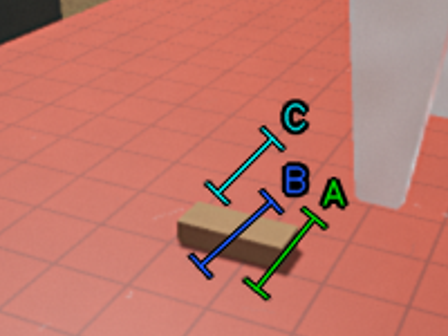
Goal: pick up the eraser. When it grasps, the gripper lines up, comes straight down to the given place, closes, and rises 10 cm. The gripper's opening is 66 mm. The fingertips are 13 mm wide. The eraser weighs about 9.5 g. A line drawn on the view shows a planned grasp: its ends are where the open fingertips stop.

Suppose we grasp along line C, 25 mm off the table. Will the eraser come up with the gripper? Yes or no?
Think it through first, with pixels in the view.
Open fingertips: (217, 193) and (272, 138)
Way in: clear.
Between the pads: nothing. They close 14 mm short of it.
Answer: No
